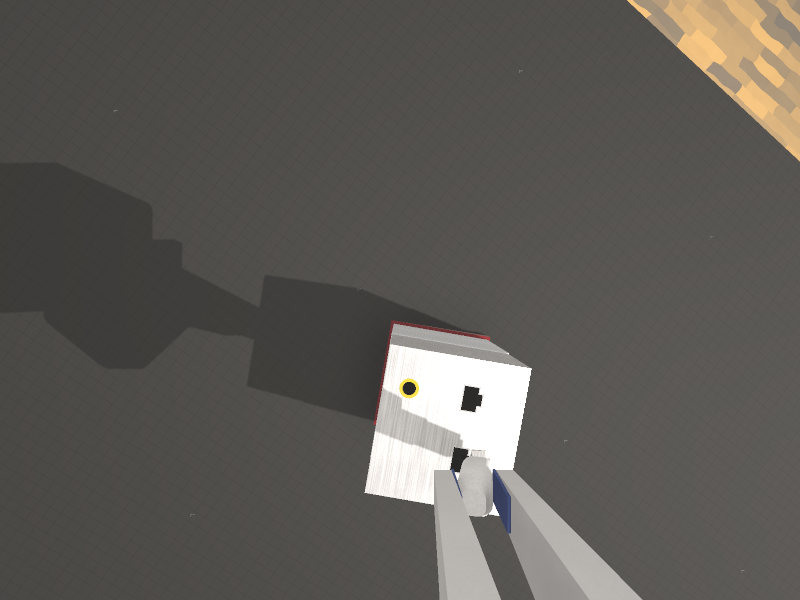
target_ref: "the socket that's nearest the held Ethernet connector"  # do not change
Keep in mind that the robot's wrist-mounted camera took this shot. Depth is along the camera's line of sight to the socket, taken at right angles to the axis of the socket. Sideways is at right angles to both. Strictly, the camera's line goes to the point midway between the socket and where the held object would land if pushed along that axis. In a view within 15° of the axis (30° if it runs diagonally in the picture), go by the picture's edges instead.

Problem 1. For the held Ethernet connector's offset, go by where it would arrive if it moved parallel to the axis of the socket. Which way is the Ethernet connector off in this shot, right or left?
It's off to the right.
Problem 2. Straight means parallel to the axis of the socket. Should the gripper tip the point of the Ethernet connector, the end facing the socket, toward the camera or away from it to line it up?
Toward the camera
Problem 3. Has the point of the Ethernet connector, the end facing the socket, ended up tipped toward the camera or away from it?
Away from it
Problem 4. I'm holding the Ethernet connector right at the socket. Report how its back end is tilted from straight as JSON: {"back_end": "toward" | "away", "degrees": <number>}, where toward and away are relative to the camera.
{"back_end": "toward", "degrees": 12}
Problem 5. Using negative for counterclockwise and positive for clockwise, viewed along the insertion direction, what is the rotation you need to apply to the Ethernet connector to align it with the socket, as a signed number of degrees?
+10°
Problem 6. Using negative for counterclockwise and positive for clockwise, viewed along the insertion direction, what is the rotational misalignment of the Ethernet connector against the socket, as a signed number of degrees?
-10°
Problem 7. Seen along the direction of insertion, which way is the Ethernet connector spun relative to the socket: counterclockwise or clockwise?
It's spun counterclockwise.
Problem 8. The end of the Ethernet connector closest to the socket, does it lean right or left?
It leans right.
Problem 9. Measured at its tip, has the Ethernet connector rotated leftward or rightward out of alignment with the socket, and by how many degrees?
Rightward, 9°
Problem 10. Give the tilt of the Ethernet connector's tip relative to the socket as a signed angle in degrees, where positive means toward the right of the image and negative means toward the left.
+9°
